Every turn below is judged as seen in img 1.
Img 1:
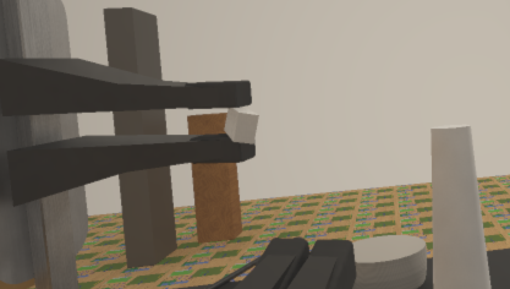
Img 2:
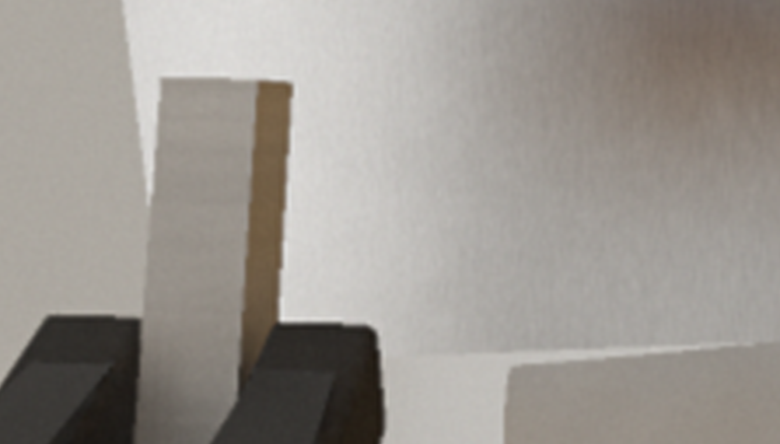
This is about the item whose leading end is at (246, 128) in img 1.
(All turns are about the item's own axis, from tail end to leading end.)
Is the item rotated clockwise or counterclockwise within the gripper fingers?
Clockwise

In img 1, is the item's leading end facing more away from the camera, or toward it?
Toward
